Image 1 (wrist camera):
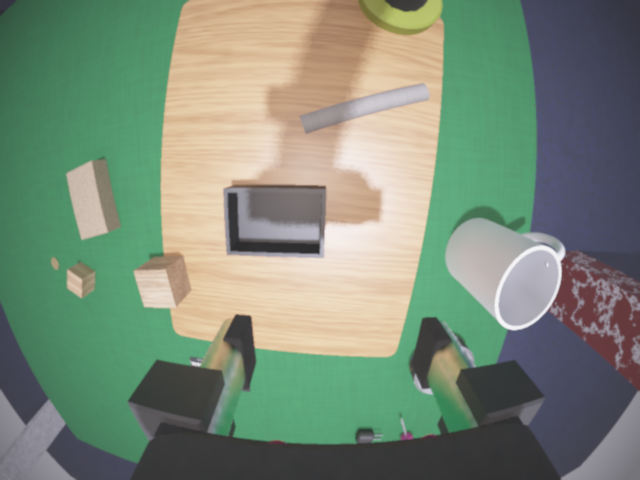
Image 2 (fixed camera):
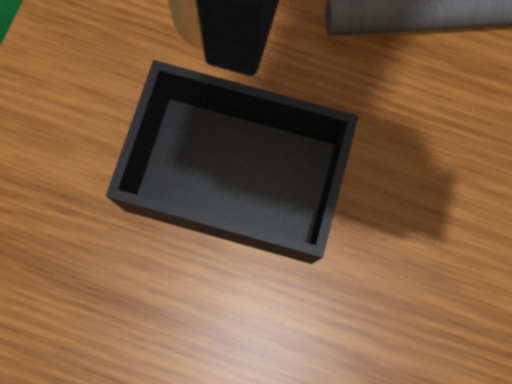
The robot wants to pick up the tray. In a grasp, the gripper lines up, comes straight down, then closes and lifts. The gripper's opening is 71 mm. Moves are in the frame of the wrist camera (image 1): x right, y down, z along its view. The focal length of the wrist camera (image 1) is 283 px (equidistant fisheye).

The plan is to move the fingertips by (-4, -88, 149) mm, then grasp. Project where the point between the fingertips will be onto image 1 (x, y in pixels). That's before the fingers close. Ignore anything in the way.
(323, 193)

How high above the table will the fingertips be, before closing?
19 mm

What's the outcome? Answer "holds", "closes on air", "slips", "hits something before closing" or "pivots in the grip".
hits something before closing
